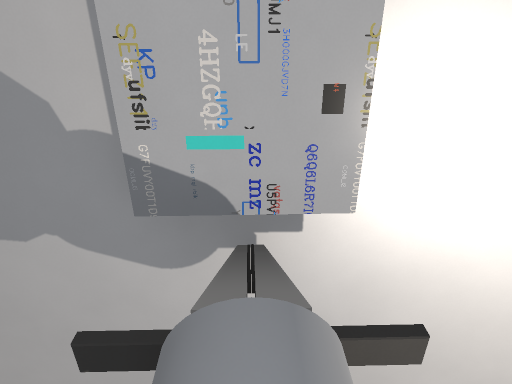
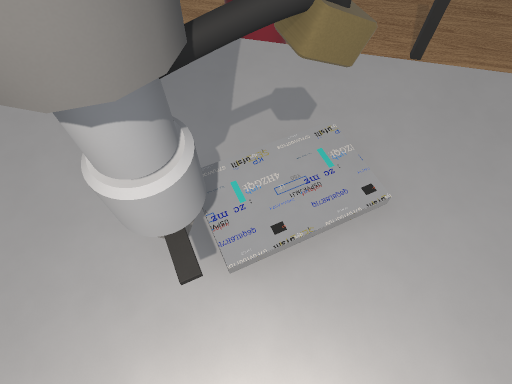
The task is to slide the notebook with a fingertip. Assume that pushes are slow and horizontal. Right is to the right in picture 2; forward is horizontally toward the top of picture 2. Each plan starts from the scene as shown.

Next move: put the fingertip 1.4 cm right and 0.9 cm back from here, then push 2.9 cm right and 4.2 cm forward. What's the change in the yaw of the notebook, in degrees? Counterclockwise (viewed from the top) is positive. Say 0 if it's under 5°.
-8

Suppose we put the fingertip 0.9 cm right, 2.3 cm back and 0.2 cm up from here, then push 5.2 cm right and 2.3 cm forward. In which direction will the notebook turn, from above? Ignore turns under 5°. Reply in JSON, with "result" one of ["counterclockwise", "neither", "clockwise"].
{"result": "counterclockwise"}

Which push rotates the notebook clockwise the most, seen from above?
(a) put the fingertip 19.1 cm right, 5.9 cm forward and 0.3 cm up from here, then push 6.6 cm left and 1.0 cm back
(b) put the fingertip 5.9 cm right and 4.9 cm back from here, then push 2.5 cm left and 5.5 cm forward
(b)

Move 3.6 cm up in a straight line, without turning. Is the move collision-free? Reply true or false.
true

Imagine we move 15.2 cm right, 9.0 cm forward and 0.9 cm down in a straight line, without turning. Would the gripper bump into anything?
Yes

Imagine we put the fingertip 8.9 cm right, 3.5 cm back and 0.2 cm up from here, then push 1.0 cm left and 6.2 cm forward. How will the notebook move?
It slides, and turns clockwise by about 10° (seen from above).

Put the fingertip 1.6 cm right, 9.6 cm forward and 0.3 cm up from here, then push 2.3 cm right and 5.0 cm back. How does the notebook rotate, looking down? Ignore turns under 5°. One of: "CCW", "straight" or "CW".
CCW

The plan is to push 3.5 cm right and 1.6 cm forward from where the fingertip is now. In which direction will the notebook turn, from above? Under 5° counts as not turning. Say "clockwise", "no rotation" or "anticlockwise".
no rotation

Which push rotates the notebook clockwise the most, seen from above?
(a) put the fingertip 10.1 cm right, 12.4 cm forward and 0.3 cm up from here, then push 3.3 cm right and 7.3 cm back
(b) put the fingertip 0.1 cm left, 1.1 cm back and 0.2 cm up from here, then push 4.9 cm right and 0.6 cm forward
(a)

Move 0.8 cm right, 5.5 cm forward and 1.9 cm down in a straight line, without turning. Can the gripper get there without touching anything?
No.
